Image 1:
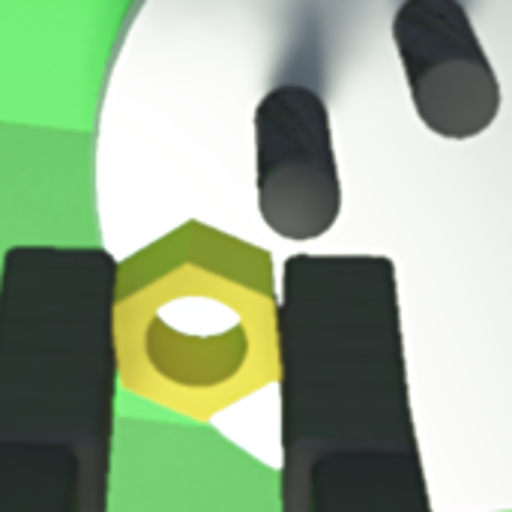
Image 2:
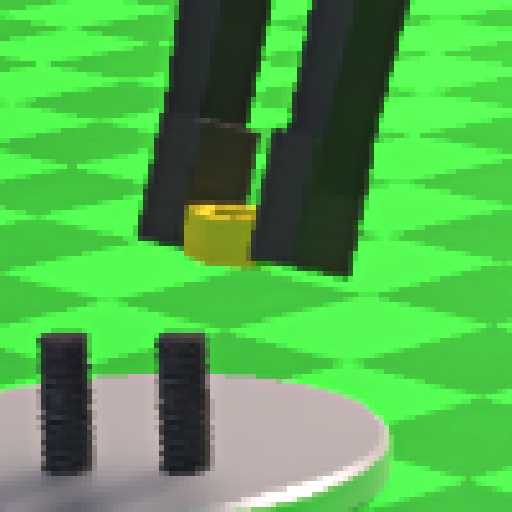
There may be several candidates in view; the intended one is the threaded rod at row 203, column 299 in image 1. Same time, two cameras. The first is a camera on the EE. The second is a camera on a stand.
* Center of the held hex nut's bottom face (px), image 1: x=200, y=290
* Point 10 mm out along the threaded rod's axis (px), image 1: x=305, y=256
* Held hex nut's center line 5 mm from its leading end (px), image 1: x=197, y=329
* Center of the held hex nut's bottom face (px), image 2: x=234, y=261
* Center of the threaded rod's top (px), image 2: x=180, y=335
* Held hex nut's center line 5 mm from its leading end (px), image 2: x=237, y=225
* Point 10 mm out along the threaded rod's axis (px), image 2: x=178, y=265
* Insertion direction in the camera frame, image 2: [0.04, 1.00, 0.01]
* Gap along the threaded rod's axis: 11.2 mm
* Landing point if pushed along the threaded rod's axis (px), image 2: x=237, y=340
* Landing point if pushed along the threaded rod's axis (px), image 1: x=202, y=229
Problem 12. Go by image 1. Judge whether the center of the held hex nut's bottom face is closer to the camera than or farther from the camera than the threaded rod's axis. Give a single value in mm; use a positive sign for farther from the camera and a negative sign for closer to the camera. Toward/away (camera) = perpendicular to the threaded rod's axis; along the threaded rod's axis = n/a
+2.1
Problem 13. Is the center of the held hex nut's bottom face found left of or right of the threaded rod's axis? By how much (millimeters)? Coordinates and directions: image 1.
8.9 mm left
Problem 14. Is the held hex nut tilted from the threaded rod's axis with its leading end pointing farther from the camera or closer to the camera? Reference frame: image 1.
Closer
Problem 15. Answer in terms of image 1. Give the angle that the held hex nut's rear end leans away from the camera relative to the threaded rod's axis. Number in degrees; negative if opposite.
+8
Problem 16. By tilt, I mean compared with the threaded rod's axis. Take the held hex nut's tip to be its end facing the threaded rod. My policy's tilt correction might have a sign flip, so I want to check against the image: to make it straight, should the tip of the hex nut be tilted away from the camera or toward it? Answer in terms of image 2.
The tip should be tilted away from the camera.
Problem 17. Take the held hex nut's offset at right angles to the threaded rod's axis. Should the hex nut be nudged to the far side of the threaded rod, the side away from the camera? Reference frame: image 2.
Yes
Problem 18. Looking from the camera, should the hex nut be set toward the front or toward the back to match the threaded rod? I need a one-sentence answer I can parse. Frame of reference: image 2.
It should be set toward the back.
